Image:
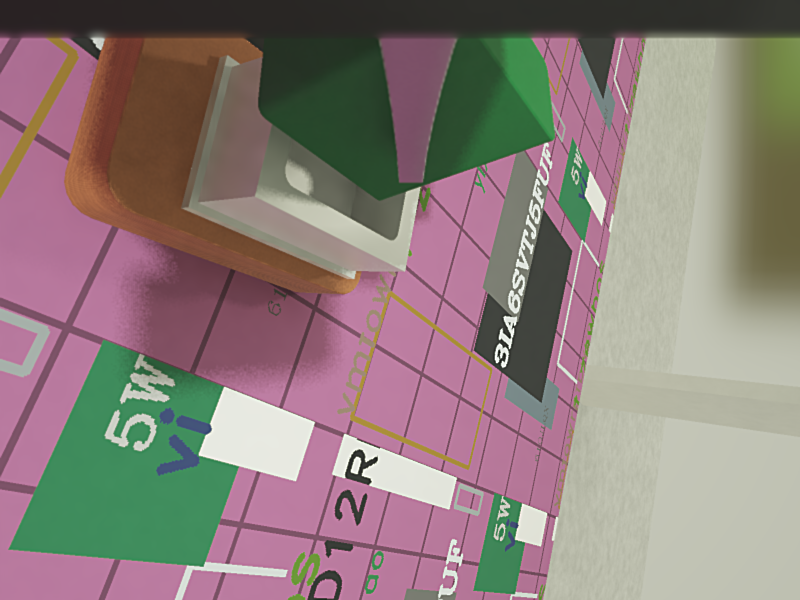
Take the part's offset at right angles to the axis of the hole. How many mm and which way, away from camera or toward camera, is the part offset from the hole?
13.4 mm toward the camera.

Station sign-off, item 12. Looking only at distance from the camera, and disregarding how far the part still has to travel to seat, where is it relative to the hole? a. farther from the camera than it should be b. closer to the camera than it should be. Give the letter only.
b

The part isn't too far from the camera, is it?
No, it isn't.

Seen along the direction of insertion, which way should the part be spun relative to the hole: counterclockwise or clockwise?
It should be spun counterclockwise.

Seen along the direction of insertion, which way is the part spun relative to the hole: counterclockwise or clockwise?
It's spun clockwise.

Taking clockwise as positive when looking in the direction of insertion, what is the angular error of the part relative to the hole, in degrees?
3°

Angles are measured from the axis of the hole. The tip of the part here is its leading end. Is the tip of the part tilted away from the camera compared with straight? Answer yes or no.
no

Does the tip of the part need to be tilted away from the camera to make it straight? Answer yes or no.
yes

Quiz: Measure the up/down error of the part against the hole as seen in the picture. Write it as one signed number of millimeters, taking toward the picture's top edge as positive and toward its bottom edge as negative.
+12.4 mm

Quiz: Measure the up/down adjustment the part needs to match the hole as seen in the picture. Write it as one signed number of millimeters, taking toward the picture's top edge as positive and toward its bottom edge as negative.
-12.4 mm

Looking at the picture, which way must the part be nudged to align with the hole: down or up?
Down

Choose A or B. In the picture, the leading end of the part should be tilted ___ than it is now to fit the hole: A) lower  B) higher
B

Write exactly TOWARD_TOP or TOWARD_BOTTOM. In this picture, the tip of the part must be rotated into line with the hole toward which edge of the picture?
TOWARD_TOP
